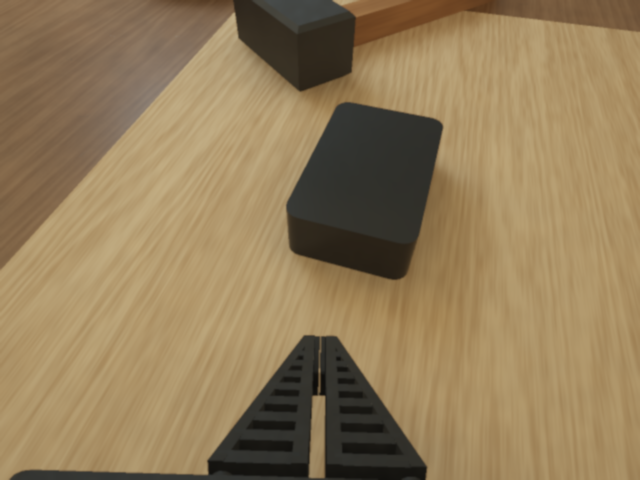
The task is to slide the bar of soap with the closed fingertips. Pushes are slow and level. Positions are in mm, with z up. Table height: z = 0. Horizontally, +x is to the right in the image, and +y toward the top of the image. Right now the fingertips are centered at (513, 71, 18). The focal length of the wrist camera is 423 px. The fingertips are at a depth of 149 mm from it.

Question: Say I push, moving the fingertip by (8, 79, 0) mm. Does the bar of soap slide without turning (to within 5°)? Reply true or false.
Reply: false

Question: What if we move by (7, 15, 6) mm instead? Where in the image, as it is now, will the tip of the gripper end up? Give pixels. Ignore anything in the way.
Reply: (339, 301)
